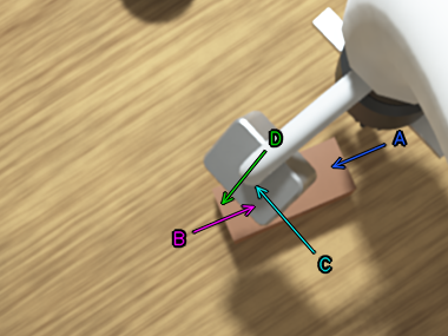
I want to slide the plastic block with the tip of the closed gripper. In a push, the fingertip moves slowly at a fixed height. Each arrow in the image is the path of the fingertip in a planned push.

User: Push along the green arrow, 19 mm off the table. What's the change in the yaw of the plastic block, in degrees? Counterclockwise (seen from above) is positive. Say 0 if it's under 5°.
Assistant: 14
